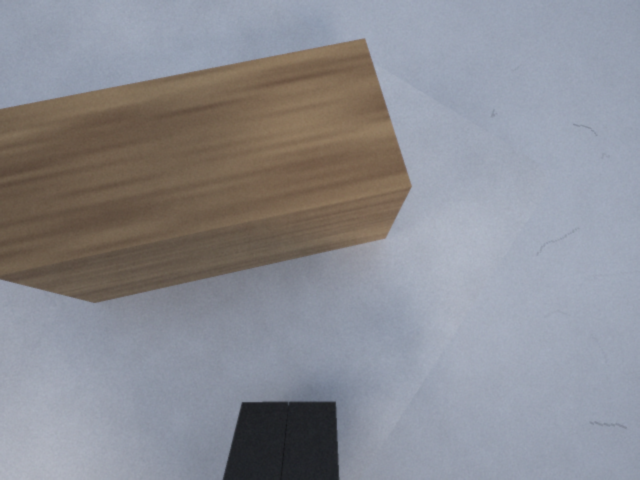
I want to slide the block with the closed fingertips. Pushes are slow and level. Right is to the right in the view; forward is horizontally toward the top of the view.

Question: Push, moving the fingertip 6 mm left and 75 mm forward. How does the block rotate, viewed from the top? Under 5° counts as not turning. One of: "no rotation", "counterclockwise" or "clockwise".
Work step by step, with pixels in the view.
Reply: The push goes from (290, 421) to (277, 186).
In the view, it goes mostly up.
The center of mass is at (216, 183). Projected to the push's height, it's at (225, 197).
The push's line passes right of the center of mass.
Pushing up, right of the center of mass, turns it counterclockwise.
Answer: counterclockwise

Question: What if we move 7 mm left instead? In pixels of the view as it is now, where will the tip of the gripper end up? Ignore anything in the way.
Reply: (267, 421)

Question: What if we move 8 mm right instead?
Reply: (316, 421)
